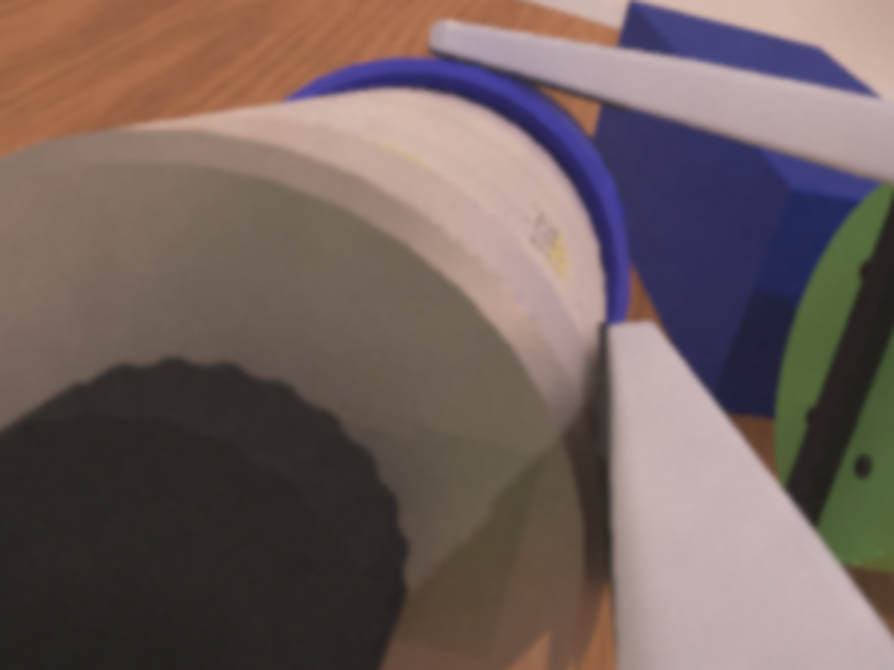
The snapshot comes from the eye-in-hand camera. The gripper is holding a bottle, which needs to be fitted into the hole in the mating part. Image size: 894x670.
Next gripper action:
It's lined up and straight, so guide it straight in.

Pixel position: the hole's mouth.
[422, 280]

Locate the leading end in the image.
[414, 289]

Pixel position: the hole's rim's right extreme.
[605, 279]

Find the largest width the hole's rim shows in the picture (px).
378

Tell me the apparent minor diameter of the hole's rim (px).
353

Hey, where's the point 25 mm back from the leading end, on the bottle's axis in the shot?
[383, 328]

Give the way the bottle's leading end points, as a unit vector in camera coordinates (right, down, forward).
[-0.02, -0.37, 0.93]

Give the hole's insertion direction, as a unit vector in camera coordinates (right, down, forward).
[-0.02, -0.37, 0.93]

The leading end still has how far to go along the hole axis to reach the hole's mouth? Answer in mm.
Hard to tell from nearly end-on: about 0 to 15 mm. A look from the side would settle it.

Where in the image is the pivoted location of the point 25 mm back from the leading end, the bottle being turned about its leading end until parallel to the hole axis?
[383, 327]

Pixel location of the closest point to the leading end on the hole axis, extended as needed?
[412, 292]

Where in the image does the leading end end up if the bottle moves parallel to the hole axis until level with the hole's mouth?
[424, 277]

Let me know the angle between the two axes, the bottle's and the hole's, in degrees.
0

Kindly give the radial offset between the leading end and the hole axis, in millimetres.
0.5
